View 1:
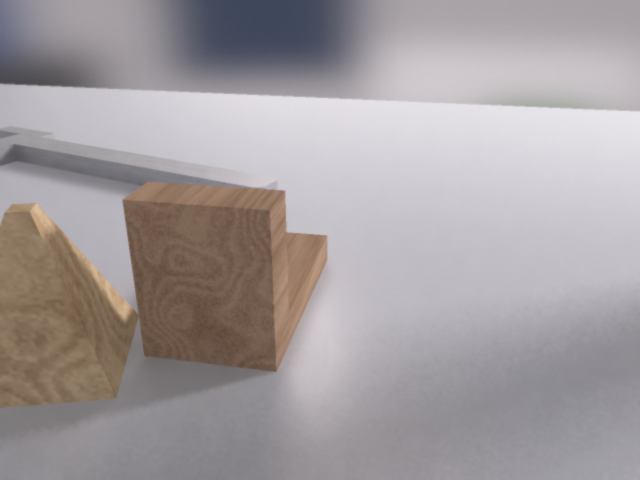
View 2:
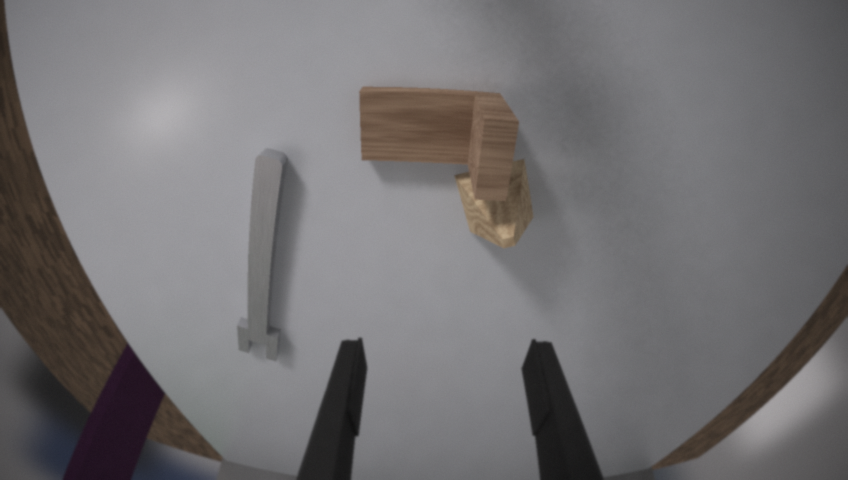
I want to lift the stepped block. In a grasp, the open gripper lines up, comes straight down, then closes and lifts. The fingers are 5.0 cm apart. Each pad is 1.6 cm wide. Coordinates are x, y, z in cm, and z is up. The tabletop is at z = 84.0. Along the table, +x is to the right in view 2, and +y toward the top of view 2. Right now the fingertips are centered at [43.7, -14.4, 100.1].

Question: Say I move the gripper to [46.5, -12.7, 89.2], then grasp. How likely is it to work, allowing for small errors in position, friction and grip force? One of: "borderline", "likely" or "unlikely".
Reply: likely

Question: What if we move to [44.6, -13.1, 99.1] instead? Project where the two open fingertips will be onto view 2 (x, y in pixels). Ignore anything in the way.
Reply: [396, 302] and [557, 303]

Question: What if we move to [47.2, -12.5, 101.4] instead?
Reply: [492, 353] and [660, 342]

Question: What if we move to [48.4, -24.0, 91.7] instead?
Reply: [471, 334] and [544, 333]

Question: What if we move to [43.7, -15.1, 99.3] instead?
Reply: [370, 346] and [518, 347]

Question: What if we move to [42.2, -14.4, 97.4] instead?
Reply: [334, 290] and [472, 293]

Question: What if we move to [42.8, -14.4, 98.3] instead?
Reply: [346, 310] and [492, 313]

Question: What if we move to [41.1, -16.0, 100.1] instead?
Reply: [301, 375] and [443, 383]
